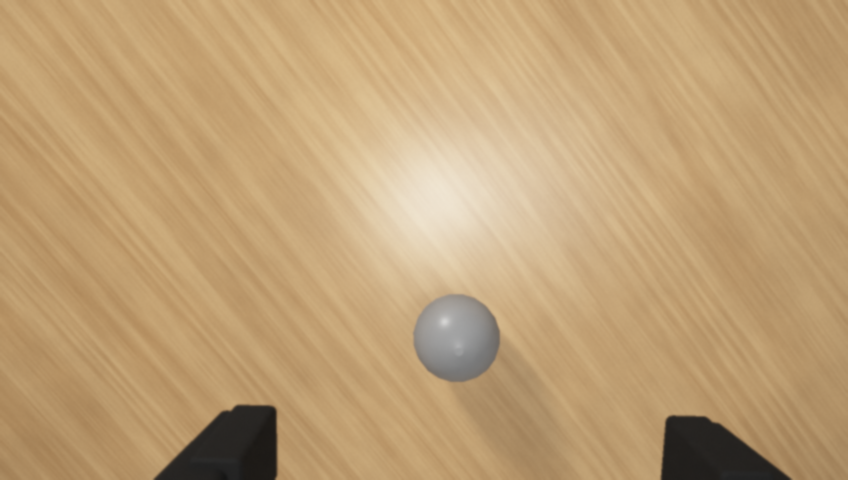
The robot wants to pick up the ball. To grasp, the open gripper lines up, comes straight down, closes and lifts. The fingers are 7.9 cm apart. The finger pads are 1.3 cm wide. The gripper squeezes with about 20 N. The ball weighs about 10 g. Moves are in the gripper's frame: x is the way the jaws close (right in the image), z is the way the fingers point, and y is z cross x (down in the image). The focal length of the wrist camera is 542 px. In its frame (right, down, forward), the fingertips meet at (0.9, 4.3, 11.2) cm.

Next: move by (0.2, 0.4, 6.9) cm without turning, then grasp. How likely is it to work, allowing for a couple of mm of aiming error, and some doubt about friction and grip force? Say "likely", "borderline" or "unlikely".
unlikely

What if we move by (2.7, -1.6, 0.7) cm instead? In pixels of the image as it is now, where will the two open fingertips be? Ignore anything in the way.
(412, 358) and (779, 367)

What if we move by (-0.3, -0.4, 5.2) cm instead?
(314, 342) and (577, 348)

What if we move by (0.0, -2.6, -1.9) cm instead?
(244, 350) and (724, 362)

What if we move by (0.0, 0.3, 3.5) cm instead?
(313, 388) and (605, 396)

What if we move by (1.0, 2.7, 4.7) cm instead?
(354, 450) and (619, 456)

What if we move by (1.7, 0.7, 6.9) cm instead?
(383, 361) and (621, 367)
